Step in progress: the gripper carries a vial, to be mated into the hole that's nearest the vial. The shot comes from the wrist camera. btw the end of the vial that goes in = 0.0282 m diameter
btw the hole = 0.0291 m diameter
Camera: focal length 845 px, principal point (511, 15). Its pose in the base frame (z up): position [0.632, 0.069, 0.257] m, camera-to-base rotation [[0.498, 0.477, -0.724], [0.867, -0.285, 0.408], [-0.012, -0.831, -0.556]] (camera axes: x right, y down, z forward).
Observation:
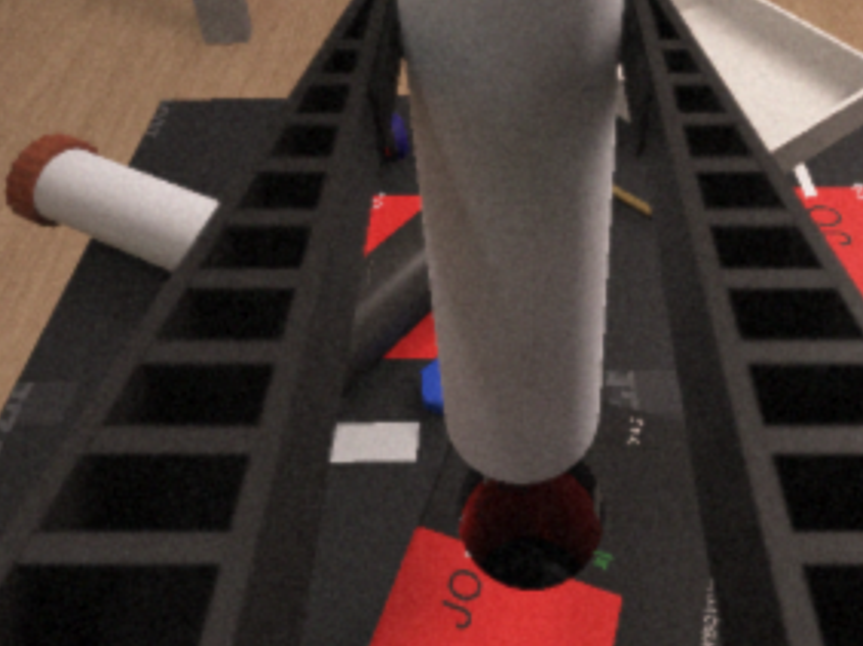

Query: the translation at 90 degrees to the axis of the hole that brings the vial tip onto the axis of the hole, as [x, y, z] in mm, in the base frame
[4.6, -0.9, 0.0]

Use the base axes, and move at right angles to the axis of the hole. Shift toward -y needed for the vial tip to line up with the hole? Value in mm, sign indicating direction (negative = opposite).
0.9

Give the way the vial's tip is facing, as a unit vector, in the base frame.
[0.02, 0.00, -1.00]

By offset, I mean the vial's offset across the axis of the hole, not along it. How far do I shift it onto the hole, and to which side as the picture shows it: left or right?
1.6 mm to the right

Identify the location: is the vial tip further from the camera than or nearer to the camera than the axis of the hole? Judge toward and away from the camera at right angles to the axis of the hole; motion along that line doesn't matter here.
Further

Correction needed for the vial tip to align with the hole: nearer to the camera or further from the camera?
Nearer

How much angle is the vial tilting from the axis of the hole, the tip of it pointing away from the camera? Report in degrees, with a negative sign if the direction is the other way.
-0.9

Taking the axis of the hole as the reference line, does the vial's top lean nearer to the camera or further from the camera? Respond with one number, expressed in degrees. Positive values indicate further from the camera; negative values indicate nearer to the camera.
0.9
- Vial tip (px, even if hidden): (521, 409)
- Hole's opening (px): (530, 508)
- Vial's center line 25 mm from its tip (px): (519, 321)
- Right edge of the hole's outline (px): (604, 509)
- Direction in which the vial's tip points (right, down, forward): [0.02, 0.84, 0.54]
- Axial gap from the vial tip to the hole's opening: 27.0 mm
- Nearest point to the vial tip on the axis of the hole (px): (530, 432)
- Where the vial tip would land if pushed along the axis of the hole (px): (522, 485)
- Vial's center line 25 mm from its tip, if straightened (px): (521, 323)
